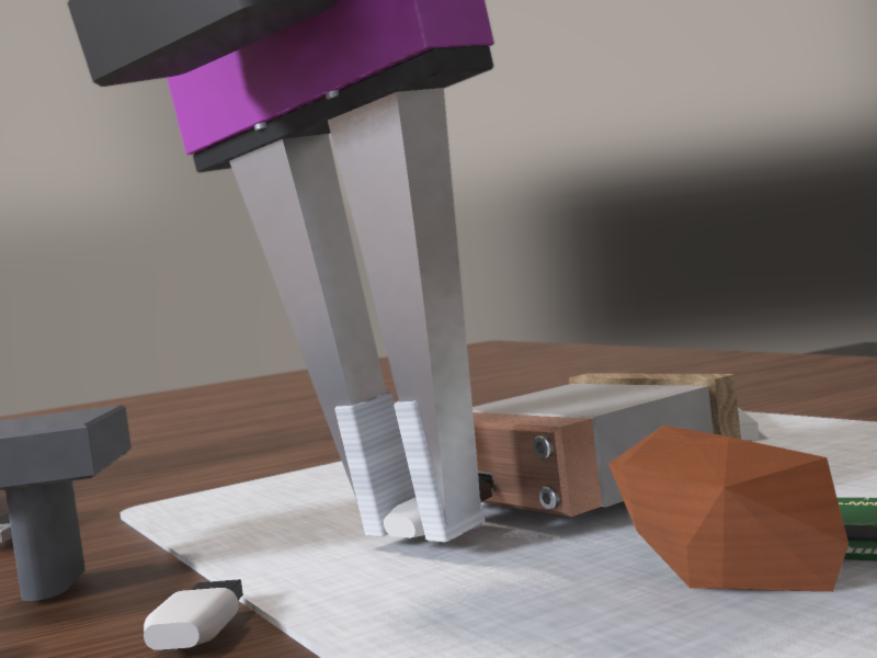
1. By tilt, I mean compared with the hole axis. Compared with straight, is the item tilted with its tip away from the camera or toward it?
It's tilted with its tip away from the camera.

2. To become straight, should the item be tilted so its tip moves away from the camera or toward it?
It should be tilted so its tip moves toward the camera.

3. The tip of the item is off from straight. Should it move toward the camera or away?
toward

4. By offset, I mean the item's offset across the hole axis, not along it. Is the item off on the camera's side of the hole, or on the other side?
the camera's side

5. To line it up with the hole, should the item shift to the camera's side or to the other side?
the other side

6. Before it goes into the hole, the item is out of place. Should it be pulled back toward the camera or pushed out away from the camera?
Pushed out

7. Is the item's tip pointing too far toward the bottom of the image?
No

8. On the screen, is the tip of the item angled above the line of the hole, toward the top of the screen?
Yes

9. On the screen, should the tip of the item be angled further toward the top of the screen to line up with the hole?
No

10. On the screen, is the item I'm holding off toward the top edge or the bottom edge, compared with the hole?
bottom

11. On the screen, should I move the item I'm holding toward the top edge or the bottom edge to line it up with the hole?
top
